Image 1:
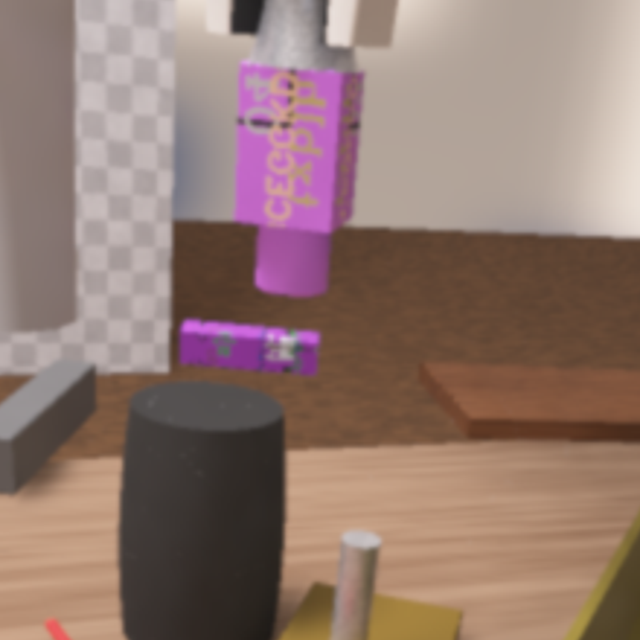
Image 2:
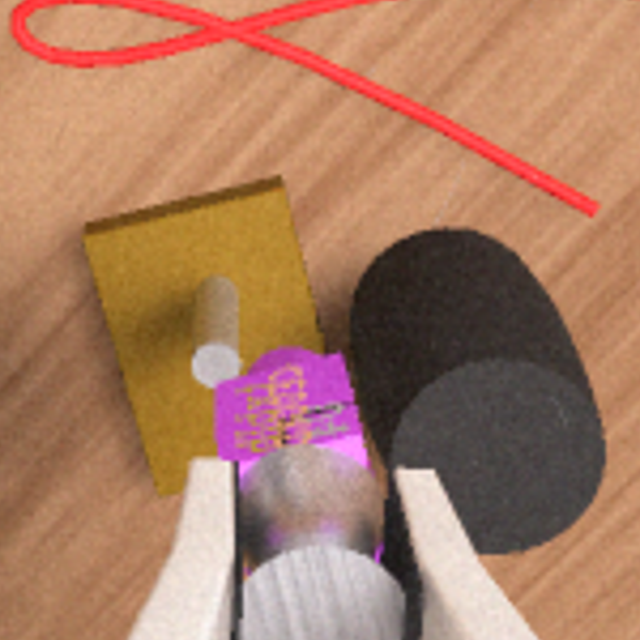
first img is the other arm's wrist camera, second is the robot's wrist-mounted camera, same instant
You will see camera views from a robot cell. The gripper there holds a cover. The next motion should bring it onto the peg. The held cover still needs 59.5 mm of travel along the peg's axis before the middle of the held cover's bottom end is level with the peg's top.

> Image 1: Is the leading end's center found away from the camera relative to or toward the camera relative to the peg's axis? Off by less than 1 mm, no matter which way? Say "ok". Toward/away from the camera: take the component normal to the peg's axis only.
toward

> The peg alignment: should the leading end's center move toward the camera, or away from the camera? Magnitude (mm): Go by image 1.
15.7 mm away
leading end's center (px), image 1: [291, 288]
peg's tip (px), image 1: [361, 539]
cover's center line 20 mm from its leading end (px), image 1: [297, 179]
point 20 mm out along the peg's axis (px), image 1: [370, 459]
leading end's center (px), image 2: [289, 389]
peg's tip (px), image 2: [215, 365]
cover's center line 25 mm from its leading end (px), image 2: [299, 467]
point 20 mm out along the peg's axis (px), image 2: [215, 412]
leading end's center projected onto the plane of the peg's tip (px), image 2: [275, 252]
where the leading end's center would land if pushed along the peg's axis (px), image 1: [271, 559]

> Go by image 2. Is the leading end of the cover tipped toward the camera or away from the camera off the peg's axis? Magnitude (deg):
1° away
